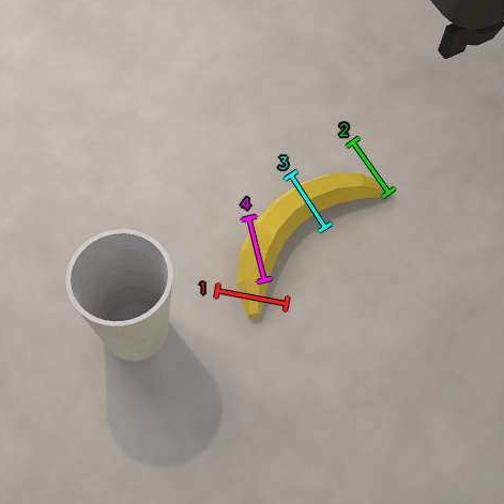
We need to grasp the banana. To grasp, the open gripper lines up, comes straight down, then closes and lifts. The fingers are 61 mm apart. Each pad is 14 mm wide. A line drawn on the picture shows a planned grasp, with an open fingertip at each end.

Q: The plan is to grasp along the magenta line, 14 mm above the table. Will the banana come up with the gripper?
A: No
